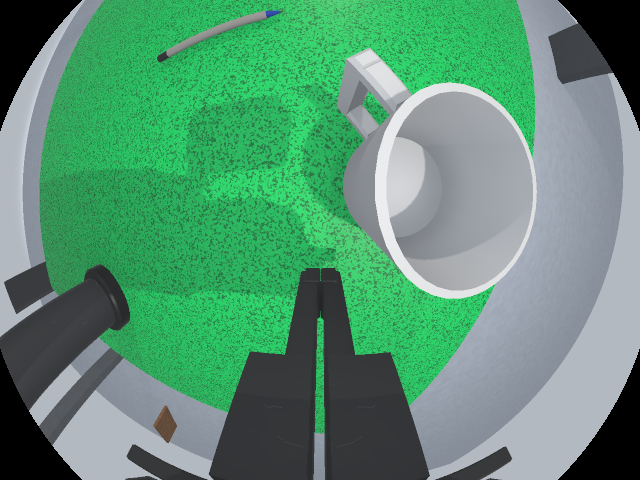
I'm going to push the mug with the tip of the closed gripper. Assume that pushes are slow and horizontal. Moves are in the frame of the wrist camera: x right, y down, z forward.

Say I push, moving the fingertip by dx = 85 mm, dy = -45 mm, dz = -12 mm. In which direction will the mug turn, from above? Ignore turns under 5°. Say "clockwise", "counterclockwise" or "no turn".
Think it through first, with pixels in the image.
The push goes from (320, 285) to (453, 214).
In the image, it goes mostly right.
The center of mass is at (414, 179).
The push's line passes below the center of mass.
Pushing right, below the center of mass, turns it counterclockwise.
Answer: counterclockwise
